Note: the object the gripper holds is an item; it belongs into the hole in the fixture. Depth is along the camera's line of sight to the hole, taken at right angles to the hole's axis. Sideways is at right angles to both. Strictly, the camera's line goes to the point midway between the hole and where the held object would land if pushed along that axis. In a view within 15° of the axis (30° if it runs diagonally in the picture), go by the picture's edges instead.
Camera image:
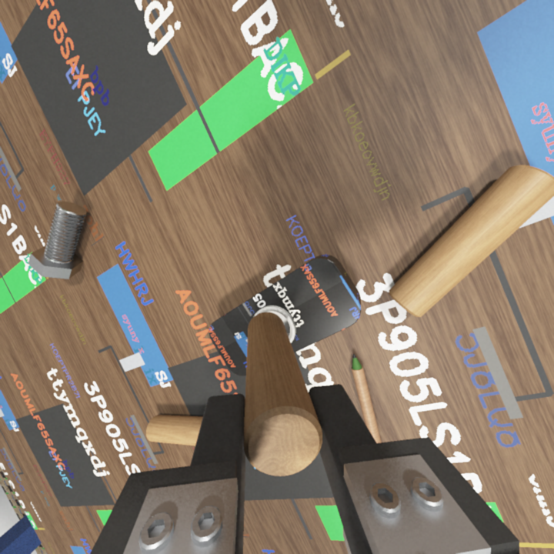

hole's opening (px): (272, 329)
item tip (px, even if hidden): (266, 328)
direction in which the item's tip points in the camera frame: [-0.10, -0.17, 0.98]
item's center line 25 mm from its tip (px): (269, 348)
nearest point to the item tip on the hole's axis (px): (266, 335)

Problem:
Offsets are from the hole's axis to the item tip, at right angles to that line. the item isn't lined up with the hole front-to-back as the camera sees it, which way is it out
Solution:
forward, toward the camera

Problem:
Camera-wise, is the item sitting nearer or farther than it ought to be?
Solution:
nearer
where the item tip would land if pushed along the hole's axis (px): (271, 322)
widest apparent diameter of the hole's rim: 35 px
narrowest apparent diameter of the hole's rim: 30 px
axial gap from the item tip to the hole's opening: 0.010 m

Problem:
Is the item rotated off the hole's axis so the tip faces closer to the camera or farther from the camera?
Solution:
farther

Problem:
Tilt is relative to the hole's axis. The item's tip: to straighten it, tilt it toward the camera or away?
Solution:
Toward, by 17°.

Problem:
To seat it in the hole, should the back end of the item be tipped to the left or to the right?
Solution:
left

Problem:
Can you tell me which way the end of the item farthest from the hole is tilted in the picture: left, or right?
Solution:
Right
